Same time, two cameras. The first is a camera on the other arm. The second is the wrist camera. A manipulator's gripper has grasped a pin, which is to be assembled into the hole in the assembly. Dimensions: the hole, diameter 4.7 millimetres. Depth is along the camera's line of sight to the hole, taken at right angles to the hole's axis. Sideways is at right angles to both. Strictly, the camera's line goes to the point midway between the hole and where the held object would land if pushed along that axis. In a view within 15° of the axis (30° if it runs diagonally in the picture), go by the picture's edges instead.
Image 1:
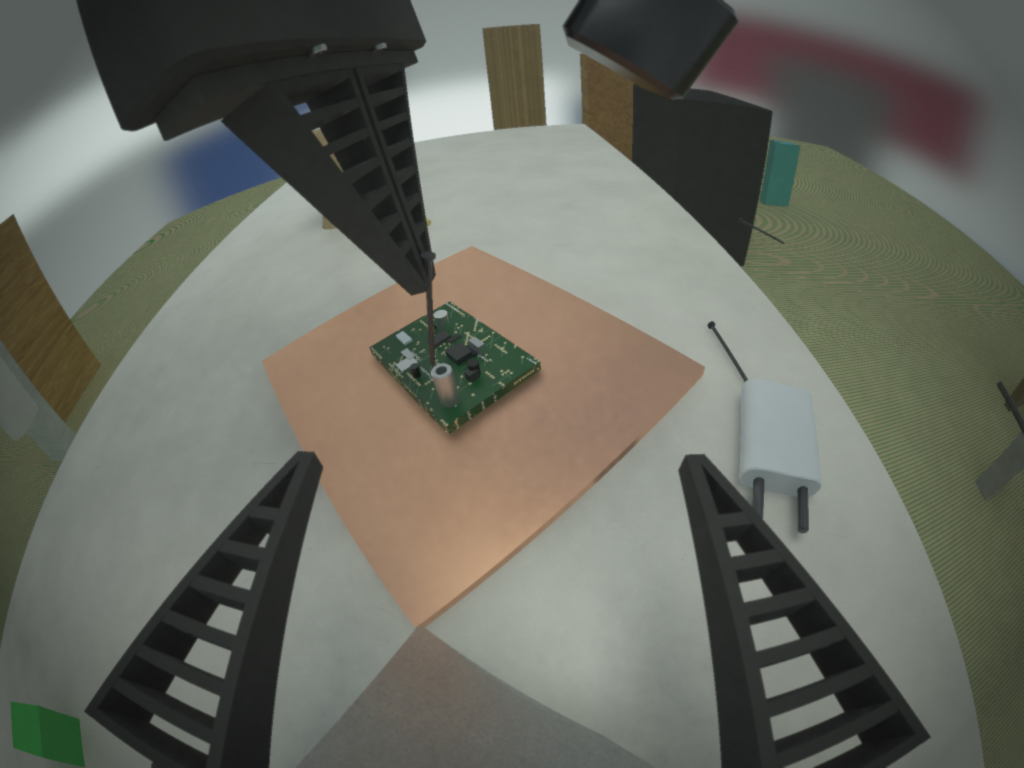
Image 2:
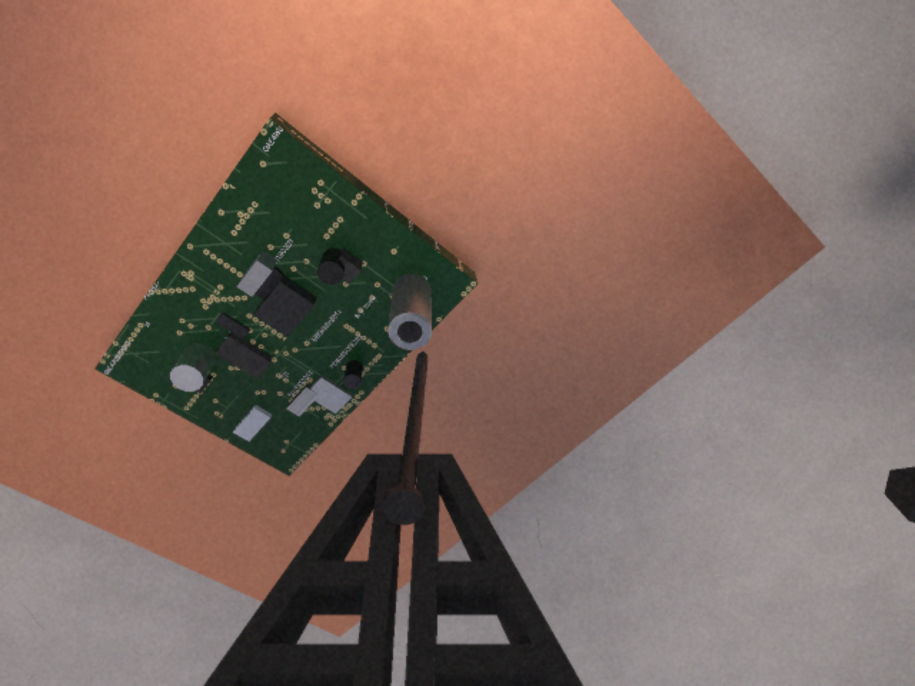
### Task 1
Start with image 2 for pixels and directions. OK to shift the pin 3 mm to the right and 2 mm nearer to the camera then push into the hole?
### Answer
No. That move goes the wrong way. Tilt the pin's back end 3 degrees to the right and 10 degrees further from the camera, pivoting on its tip. Shift the pin 3 mm to the left and 2 mm nearer to the camera. Then slide it straight in.

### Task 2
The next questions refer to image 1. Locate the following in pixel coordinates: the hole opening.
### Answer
[441, 370]

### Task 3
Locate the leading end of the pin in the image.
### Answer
[432, 367]

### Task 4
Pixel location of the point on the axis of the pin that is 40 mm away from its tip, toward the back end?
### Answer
[428, 273]

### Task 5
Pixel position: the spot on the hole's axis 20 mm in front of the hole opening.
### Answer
[429, 329]

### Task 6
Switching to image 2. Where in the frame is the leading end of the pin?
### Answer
[423, 351]

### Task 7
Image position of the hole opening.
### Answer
[410, 332]

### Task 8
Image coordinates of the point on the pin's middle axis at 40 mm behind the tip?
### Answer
[407, 475]

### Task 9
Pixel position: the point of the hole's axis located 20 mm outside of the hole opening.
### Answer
[407, 397]

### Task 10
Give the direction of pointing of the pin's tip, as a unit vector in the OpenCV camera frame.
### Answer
[0.00, -0.36, 0.93]

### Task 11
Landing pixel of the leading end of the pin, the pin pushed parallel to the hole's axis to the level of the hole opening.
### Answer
[423, 340]

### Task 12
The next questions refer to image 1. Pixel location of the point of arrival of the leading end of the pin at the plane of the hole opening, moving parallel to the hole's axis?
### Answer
[435, 374]
